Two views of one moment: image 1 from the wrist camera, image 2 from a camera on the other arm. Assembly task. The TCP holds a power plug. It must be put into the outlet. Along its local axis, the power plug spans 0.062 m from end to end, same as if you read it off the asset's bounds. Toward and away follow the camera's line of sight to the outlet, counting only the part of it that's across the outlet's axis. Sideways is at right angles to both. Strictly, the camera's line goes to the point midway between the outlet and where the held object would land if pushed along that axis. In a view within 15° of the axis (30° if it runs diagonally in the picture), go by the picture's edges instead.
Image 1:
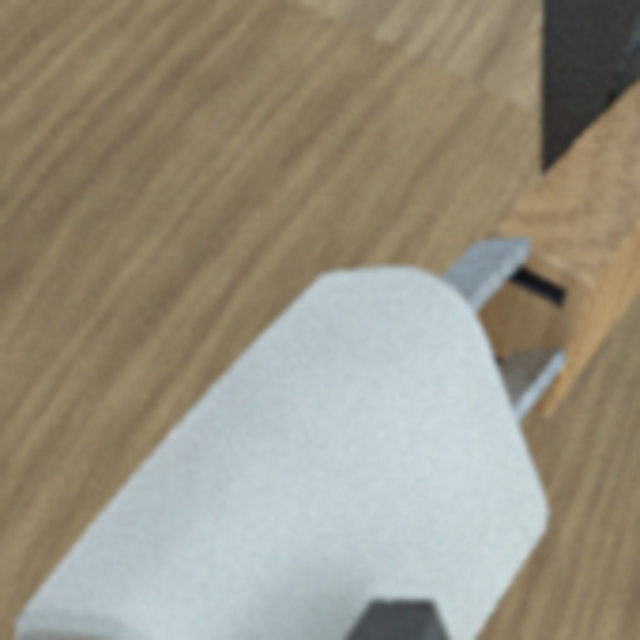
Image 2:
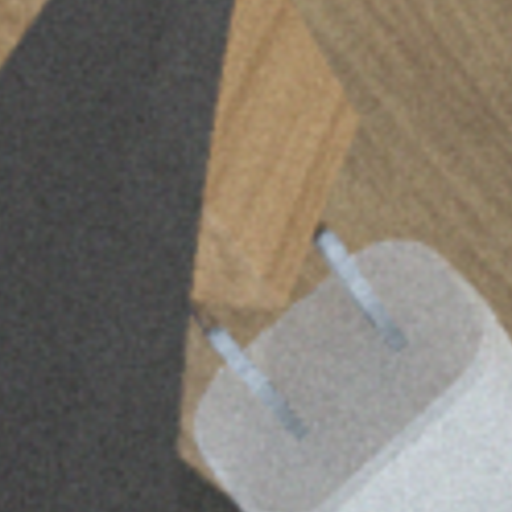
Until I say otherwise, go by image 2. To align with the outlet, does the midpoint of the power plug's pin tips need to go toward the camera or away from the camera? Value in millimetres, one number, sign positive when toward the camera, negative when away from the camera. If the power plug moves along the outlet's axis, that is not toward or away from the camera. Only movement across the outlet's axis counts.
-2.8
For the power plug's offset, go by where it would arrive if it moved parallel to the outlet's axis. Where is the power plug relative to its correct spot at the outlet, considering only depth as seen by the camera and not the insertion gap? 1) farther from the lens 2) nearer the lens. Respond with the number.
2
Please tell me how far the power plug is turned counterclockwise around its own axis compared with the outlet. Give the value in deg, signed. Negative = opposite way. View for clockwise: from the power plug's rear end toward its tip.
34.8
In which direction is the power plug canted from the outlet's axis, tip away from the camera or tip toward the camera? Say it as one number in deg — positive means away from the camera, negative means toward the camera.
-2.1
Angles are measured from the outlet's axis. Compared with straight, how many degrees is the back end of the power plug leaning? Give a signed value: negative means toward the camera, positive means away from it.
+2.1°
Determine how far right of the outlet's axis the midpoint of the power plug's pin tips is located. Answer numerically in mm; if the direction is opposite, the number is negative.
-4.0
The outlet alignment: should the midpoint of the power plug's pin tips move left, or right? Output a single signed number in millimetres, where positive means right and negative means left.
4.0
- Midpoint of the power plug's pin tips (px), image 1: [523, 299]
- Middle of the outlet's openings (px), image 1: [519, 328]
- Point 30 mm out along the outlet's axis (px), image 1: [375, 524]
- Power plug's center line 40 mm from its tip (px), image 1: [302, 572]
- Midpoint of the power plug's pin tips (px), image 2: [251, 262]
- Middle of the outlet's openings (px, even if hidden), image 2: [266, 206]
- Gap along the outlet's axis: 1.2 mm
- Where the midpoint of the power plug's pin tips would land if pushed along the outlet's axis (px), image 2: [245, 254]
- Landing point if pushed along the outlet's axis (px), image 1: [529, 293]
